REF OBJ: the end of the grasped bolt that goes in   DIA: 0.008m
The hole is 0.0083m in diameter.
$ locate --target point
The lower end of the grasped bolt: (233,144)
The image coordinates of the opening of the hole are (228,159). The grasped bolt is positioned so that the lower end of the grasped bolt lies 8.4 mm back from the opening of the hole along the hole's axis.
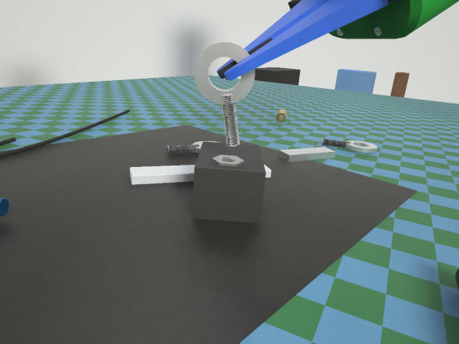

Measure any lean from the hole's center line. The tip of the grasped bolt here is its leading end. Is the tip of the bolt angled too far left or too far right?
Too far right
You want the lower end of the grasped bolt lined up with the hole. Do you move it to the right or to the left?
left
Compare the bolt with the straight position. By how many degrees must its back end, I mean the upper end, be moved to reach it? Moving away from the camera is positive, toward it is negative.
+4°
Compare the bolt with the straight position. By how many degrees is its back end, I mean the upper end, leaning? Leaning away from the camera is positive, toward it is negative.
-4°
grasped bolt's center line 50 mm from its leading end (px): (222,57)
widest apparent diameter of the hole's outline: 14 px
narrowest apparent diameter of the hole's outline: 4 px
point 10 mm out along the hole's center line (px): (229,143)
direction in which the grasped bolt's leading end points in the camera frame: [0.12, 0.91, 0.39]
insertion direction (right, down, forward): [-0.07, 0.94, 0.32]
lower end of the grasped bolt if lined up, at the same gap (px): (229,145)
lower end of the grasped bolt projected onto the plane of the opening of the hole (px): (232,157)
